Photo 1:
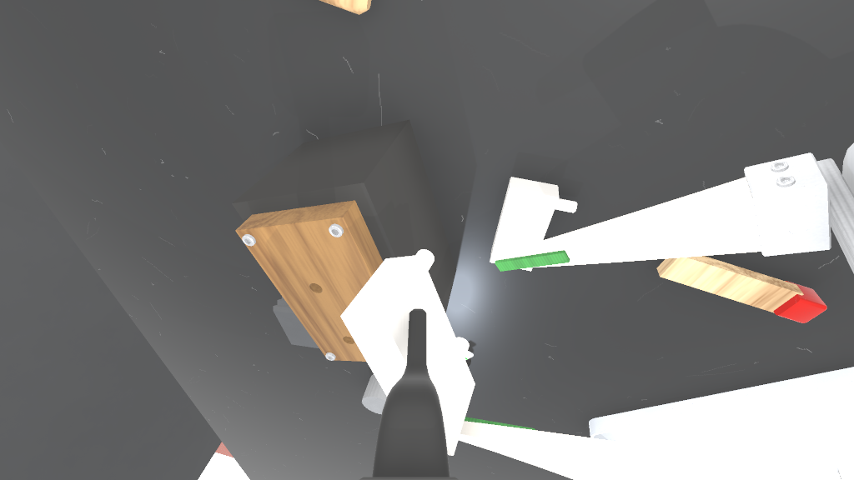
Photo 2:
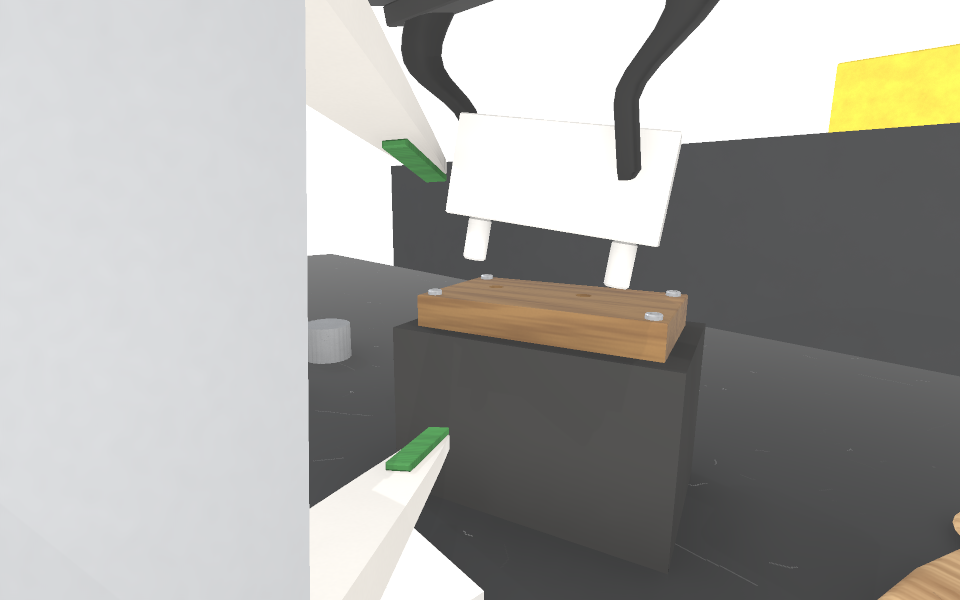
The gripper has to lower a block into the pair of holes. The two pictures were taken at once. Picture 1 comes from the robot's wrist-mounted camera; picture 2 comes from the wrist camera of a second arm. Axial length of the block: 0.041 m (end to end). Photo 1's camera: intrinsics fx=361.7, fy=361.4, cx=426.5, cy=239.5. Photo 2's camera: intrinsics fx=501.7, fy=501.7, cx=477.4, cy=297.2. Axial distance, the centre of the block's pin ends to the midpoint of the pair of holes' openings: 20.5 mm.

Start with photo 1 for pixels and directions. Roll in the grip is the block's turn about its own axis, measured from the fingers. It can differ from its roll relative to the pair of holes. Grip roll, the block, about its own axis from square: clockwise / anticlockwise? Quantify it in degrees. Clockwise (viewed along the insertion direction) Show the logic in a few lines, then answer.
Across its leading end, its midline runs from (437, 302) to (452, 301)
Square in the fingers, that would run from (437, 299) to (453, 304)
So it's rolled about 23° anticlockwise
Answer: 23° anticlockwise
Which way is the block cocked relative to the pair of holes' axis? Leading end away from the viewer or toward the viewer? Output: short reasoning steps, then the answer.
If it were straight, the block would be seen about 49° from end-on
It's seen about 46° from end-on
Its rear end leans 49 - 46 = 3° toward the viewer, so its leading end points away from the viewer
Answer: away
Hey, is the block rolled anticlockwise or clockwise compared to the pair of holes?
anticlockwise
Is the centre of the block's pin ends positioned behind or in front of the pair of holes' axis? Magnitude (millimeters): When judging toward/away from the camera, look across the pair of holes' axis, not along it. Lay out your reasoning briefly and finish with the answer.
Photo 1: leading end at (445, 301), pair of holes at (333, 315)
Photo 2: leading end at (541, 272), pair of holes at (538, 290)
Let g be the gap along the axis, d the offset away from photo 1's camera, and s the offset to the right in photo 1
s ≈ 43.5 mm
In photo 1 it looks -22.7 mm out along the axis: 0.84 g + 0.53 d - 0.07 s = -22.7
In photo 2 it looks 0.8 mm across the axis (right is positive): -0.54 d - 0.84 s = 0.8
Solving: g = 20.2 mm, d = -69.1 mm
Answer: 69.1 mm in front
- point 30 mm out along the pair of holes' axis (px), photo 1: (306, 364)
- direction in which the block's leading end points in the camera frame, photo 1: [0.35, -0.52, 0.78]
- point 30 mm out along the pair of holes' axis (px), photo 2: (540, 224)
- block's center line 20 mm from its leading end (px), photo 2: (554, 202)
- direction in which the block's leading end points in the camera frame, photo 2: [-0.16, 0.97, 0.16]
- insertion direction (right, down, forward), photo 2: [-0.01, 0.98, 0.20]
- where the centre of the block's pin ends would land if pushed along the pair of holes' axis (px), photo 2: (539, 341)
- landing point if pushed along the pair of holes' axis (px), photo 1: (454, 265)
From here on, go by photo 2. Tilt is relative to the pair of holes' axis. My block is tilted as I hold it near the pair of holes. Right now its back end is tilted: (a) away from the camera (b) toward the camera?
a
